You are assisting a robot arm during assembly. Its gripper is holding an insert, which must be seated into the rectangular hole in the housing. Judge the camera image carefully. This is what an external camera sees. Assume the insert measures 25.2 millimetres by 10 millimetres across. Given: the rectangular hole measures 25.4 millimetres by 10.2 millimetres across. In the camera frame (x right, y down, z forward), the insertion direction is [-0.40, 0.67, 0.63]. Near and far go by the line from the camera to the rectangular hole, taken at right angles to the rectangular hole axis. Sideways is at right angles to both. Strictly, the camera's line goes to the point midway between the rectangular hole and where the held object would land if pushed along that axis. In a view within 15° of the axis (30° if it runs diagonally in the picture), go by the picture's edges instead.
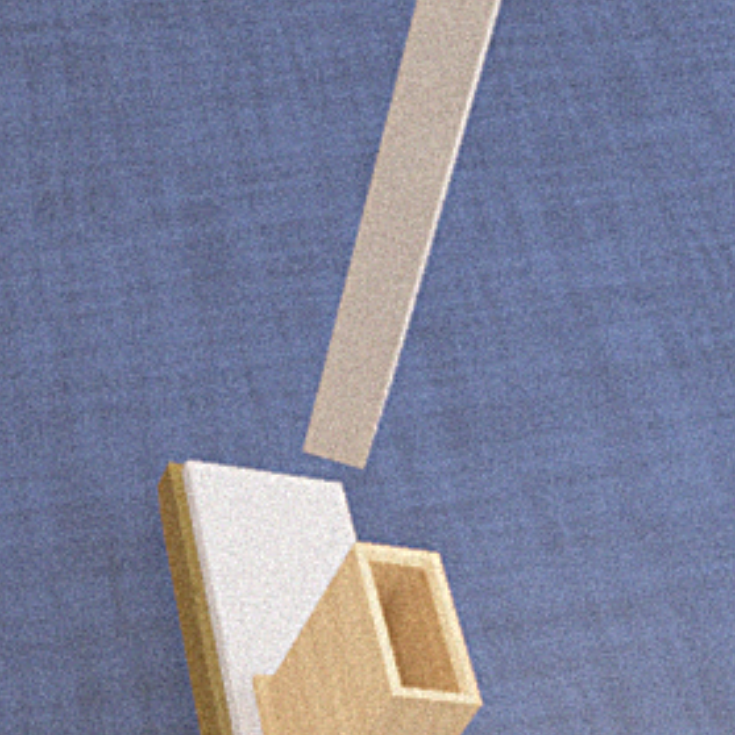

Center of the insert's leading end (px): [349, 413]
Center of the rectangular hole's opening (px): [416, 621]
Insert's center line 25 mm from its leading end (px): [379, 300]
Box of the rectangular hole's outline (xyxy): [370, 555, 463, 690]
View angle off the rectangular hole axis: 49 degrees
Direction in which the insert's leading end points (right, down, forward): [-0.19, 0.68, 0.71]
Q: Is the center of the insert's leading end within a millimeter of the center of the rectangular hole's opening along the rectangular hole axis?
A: No
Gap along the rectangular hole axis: 6 mm
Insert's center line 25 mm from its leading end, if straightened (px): [412, 302]
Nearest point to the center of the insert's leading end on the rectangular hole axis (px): [433, 595]
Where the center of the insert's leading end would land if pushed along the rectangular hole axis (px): [334, 439]
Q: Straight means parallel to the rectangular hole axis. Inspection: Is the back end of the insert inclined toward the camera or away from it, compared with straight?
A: The back end is inclined 7° toward the camera.
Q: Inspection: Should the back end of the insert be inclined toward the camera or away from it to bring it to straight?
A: The back end should be inclined 7° away from the camera.
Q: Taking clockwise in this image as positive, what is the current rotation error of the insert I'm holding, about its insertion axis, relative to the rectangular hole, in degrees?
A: +24°
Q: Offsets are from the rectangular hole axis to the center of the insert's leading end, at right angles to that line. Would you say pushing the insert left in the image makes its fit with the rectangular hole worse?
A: Yes
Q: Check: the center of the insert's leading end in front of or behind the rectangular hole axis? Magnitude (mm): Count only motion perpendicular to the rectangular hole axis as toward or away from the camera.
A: Behind, 28 mm
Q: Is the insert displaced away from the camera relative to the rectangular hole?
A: Yes
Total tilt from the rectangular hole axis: 13 degrees
